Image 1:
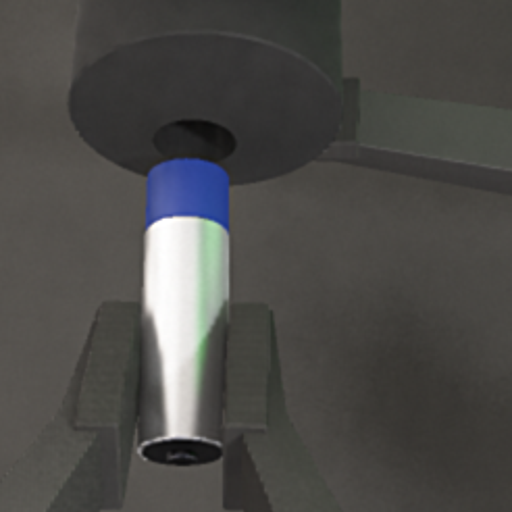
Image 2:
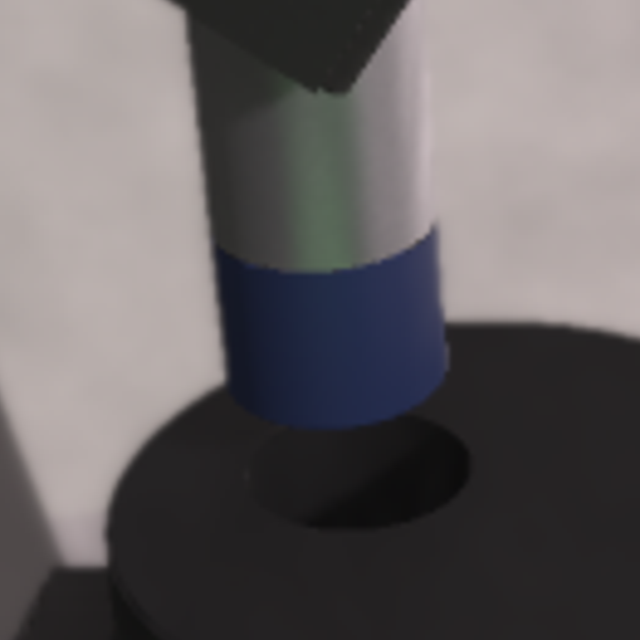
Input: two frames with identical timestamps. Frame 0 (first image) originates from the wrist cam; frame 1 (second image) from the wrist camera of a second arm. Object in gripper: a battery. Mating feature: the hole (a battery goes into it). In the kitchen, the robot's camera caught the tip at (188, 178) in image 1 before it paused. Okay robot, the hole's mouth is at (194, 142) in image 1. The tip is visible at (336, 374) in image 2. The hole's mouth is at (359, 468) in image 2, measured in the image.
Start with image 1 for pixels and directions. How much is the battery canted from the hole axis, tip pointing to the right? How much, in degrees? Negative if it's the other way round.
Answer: -1
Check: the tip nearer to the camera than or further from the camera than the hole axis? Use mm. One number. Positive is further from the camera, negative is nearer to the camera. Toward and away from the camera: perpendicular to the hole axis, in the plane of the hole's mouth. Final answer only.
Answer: 1.4
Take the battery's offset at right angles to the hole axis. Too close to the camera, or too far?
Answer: Too far.
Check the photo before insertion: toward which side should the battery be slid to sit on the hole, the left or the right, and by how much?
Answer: The right, 0.9 mm
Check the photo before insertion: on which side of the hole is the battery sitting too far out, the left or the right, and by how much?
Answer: The left, 0.9 mm
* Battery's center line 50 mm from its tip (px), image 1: (182, 453)
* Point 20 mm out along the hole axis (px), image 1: (190, 242)
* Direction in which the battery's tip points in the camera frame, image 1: [-0.01, -0.89, 0.46]
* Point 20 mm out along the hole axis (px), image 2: (340, 196)
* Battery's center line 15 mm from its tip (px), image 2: (318, 168)
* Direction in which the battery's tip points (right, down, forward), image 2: [0.00, 0.85, 0.53]
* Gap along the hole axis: 6.6 mm
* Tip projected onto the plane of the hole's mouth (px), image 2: (342, 460)
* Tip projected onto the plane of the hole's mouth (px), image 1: (189, 146)
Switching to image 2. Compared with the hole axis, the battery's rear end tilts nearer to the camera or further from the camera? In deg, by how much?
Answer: Nearer, 1 degree
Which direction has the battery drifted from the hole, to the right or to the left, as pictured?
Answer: It has drifted to the left.
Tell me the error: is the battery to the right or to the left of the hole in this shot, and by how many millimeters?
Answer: To the left, 1.0 millimeters
